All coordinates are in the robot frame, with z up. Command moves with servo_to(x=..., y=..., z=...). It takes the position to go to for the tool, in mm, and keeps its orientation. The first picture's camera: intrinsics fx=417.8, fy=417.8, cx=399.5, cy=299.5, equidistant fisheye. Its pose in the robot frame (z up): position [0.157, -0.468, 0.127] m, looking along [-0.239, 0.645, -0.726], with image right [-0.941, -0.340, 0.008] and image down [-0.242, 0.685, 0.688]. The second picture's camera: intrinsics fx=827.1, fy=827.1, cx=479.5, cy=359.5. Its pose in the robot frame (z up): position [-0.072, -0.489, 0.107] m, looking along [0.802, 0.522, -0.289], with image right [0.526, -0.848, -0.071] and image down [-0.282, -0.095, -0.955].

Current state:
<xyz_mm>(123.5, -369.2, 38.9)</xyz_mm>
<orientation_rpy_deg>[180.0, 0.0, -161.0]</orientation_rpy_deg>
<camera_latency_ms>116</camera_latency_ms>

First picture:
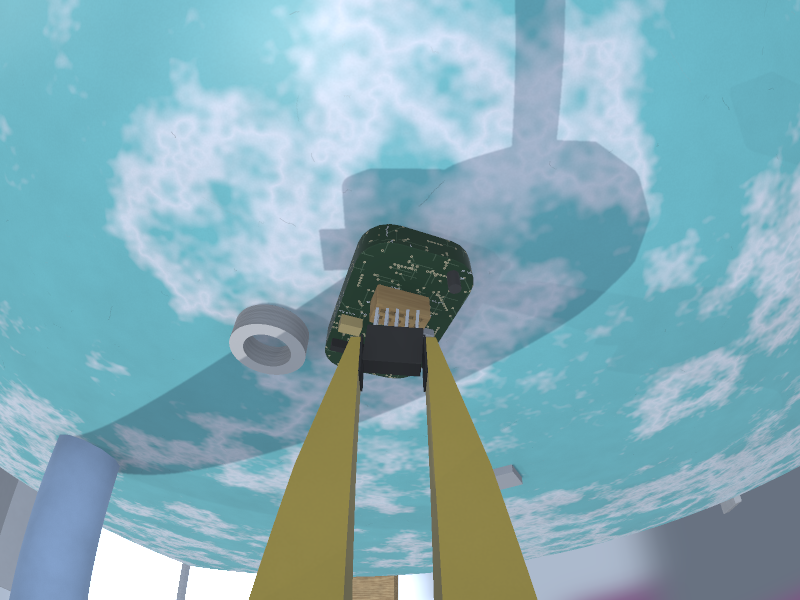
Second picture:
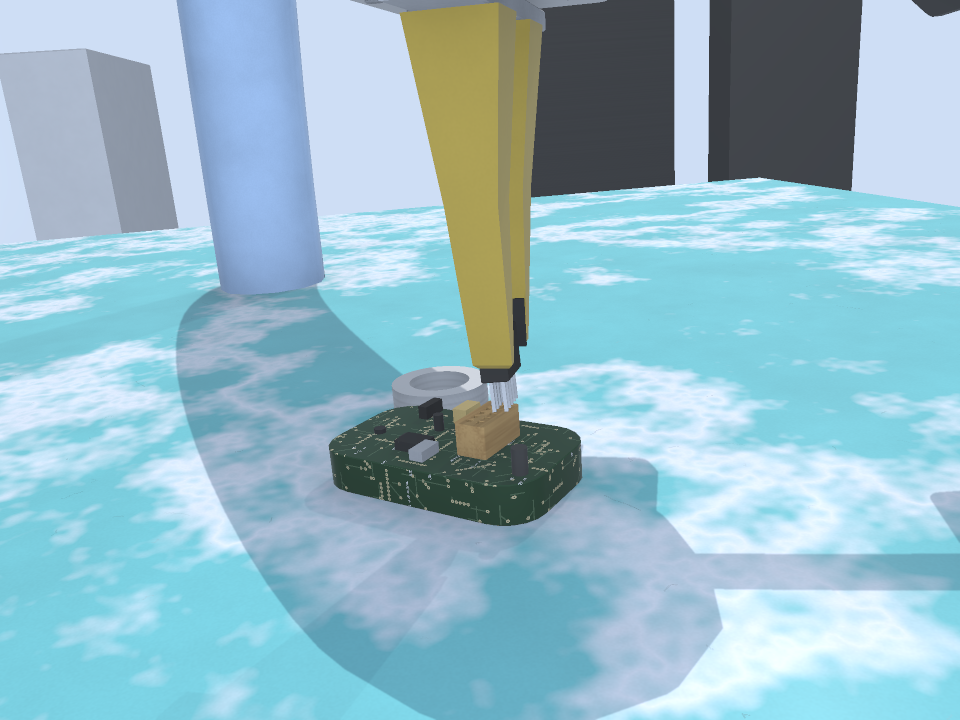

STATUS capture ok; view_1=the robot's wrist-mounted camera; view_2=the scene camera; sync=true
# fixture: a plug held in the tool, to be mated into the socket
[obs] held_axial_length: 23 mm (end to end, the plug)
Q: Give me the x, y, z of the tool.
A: (123.5, -369.2, 38.9)

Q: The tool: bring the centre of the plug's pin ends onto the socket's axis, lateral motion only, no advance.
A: servo_to(x=120.9, y=-364.3, z=38.9)
